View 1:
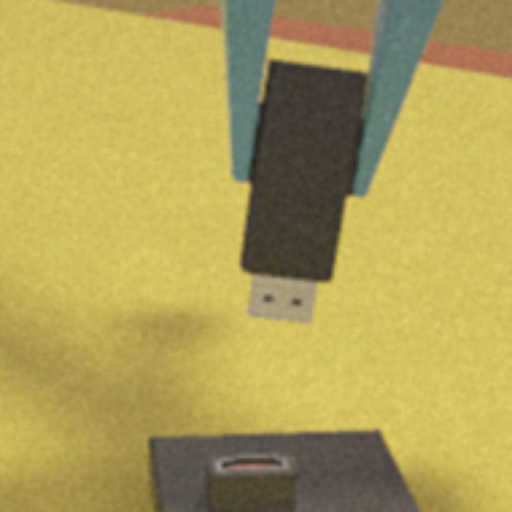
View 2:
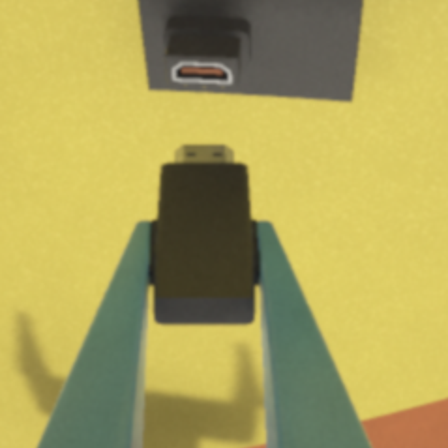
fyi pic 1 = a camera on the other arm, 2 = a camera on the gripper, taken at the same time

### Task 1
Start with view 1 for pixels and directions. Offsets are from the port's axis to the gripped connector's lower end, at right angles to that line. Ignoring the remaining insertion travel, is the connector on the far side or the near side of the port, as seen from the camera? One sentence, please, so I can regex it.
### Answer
It is on the far side.
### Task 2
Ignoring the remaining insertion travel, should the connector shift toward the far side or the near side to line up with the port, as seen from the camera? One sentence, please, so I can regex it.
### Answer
It should shift toward the near side.
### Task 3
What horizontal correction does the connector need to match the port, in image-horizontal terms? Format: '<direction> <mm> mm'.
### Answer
left 5 mm
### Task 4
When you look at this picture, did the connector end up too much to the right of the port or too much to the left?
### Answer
right
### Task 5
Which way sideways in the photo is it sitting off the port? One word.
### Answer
right
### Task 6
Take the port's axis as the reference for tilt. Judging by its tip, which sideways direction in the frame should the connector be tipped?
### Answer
Right
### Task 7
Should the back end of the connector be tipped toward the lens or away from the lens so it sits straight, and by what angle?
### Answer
Toward the lens, 7.8°
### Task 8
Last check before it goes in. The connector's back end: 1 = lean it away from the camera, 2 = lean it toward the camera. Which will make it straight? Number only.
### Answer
2
